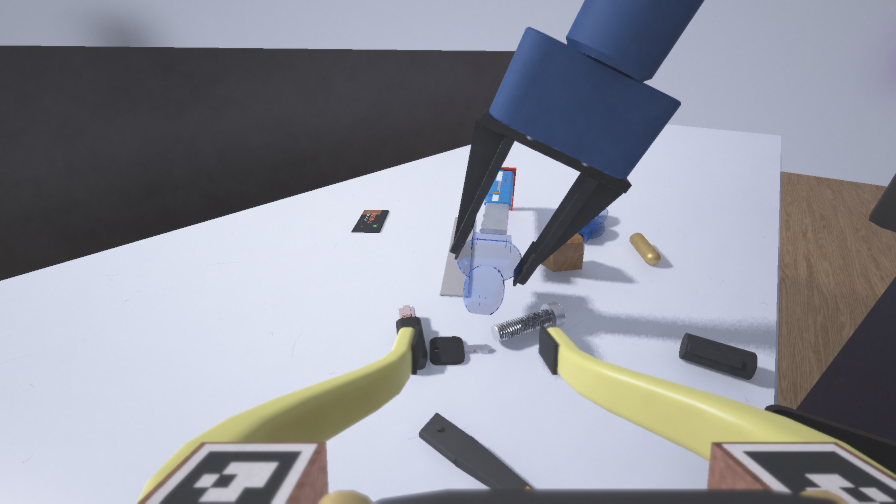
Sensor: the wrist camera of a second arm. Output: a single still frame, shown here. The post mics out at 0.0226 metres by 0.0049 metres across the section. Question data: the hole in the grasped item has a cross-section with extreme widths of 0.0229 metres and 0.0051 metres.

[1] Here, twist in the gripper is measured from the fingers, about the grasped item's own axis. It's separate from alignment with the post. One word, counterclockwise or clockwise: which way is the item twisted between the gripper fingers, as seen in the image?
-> counterclockwise
